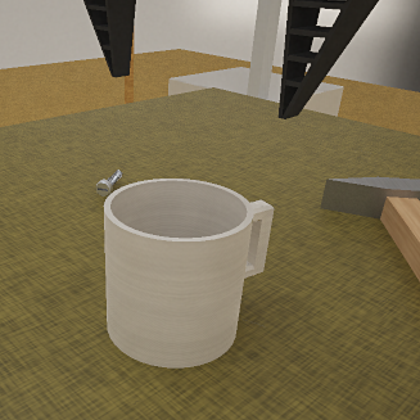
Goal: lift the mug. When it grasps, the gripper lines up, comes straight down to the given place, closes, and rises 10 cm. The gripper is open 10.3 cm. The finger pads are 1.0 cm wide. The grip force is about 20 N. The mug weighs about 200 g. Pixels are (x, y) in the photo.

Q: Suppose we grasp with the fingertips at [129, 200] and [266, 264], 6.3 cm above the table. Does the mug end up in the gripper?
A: Yes.
